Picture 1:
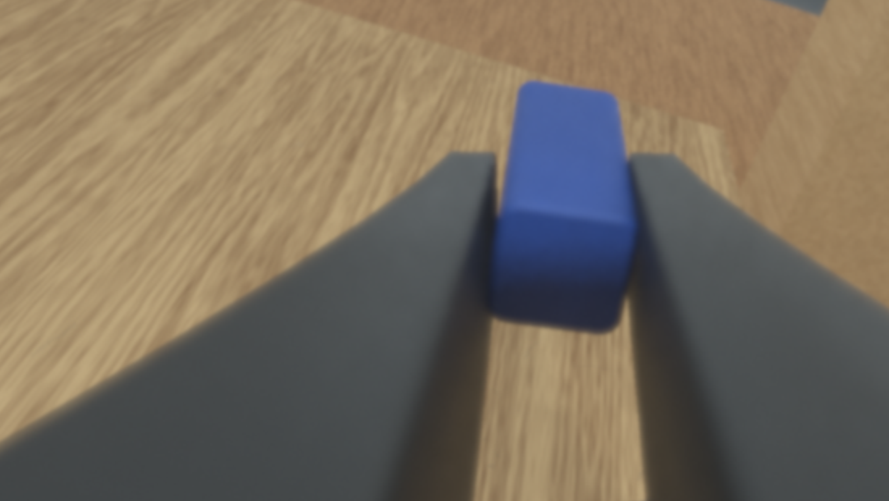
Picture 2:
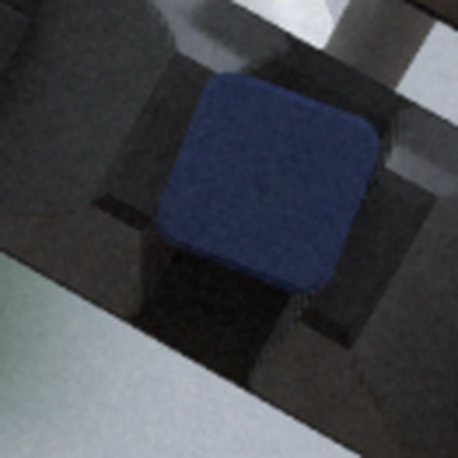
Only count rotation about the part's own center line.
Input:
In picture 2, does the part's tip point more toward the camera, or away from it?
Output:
Toward

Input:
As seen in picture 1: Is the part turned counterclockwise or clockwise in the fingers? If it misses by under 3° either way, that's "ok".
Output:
Clockwise

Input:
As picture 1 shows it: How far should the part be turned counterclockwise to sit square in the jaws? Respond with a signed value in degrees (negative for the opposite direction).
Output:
9
